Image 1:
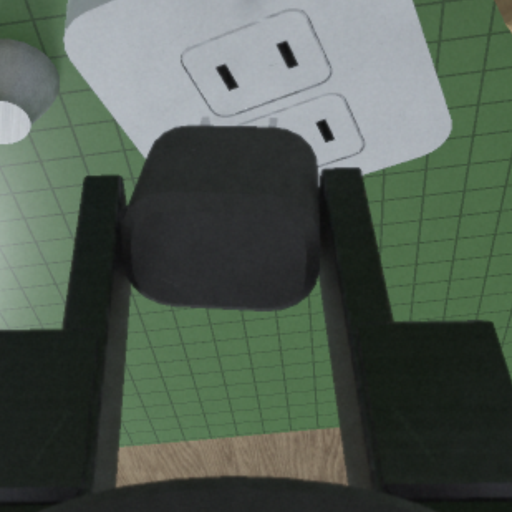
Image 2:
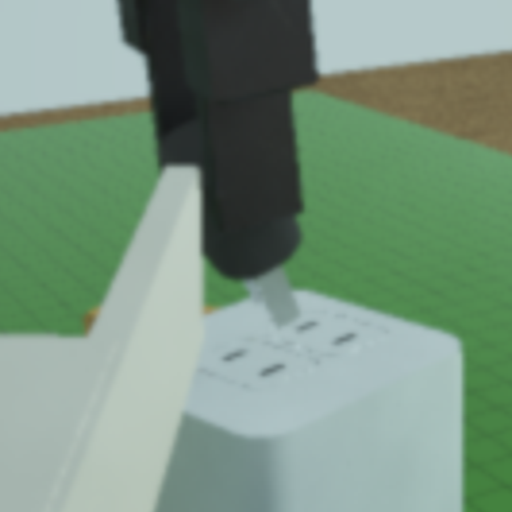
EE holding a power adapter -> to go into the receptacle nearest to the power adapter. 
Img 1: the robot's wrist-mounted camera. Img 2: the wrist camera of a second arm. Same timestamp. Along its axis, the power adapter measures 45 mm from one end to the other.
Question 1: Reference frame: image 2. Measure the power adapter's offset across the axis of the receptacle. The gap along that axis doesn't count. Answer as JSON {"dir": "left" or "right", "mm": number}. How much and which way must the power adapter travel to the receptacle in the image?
{"dir": "left", "mm": 6}

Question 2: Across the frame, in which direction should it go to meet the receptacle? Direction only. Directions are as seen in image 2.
left

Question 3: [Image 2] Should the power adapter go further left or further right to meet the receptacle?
left

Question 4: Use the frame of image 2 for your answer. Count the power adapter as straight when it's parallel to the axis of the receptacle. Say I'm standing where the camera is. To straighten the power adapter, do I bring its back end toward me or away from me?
Away

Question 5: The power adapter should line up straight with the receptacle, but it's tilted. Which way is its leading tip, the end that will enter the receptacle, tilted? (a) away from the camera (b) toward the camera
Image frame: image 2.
a

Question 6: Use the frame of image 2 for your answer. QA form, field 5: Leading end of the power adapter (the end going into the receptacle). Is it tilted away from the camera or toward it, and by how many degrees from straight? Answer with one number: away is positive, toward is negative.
16°

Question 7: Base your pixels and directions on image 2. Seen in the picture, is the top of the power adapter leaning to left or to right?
left

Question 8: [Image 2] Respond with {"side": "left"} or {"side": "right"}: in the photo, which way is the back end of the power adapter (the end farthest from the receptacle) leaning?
{"side": "left"}

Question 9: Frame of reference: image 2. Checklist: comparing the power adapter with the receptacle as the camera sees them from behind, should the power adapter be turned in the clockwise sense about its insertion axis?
No

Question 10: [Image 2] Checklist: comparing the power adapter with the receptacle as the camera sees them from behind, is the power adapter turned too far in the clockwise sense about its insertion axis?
Yes

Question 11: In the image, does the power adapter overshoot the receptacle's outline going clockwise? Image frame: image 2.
Yes.

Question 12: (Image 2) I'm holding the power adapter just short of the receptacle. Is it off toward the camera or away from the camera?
It's off toward the camera.
